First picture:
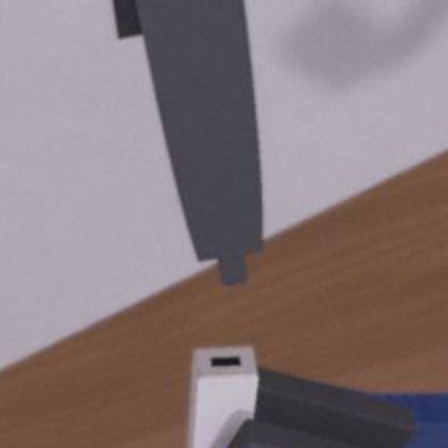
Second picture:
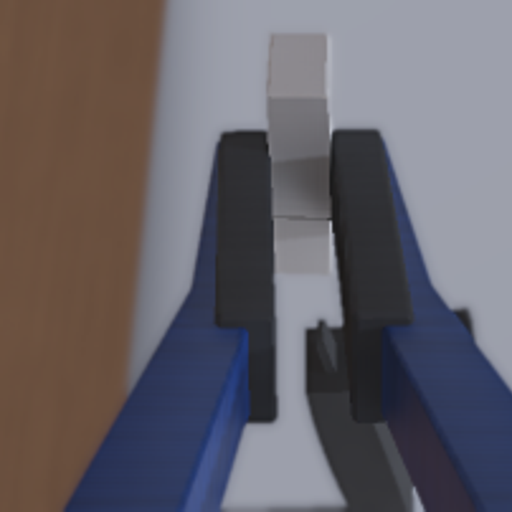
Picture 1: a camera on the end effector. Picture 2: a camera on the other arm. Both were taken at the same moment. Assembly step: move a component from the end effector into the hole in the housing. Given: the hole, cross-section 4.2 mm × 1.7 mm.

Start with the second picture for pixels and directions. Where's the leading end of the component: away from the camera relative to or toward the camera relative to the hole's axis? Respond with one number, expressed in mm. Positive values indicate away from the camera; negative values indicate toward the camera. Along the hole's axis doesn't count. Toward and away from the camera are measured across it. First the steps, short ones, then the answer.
The second picture: leading end at (319, 328), hole at (304, 243)
The first picture: leading end at (235, 283), hole at (225, 361)
Let g be the gap along the axis, d the offset away from the second picture's camera, and s the offset to the right in the second picture
s ≈ 1.5 mm
In the second picture it looks 10.0 mm out along the axis: 0.58 g - 0.81 d + 0.01 s = 10.0
In the first picture it looks 0.3 mm across the axis (right is positive): -0.99 d + 0.13 s = 0.3
Solving: g = 17.1 mm, d = -0.1 mm
So: -0.1
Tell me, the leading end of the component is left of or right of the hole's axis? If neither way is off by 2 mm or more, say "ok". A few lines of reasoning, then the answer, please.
Leading end at (319, 328), hole at (304, 243)
Gap along the axis ≈ 17.1 mm
Pushed straight in, it lands at (317, 244)
Its miss has a component of 12.9 px right
Scale that way ≈ 8.58 px/mm
Offset = 12.9 / 8.58 = 1.5 mm
So: ok
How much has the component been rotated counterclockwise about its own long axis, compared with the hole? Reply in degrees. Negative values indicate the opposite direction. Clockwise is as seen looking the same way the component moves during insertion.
-1
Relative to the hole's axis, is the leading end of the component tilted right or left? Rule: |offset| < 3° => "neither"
Left
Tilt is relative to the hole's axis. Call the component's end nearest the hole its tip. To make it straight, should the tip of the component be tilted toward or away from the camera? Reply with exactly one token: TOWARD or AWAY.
AWAY
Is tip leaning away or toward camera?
toward
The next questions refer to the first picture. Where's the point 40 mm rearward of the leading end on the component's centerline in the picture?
(198, 49)
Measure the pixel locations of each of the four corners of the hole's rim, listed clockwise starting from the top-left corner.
(211, 358), (238, 356), (240, 365), (212, 366)
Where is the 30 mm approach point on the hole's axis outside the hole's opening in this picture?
(240, 200)
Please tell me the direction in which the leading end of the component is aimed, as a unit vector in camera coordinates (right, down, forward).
[0.15, 0.52, 0.84]
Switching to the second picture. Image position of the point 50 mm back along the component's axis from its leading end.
(373, 464)
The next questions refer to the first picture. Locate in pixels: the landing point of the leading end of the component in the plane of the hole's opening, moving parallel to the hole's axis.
(227, 368)
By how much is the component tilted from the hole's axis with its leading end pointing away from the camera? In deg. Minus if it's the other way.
10
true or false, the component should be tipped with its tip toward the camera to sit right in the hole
true
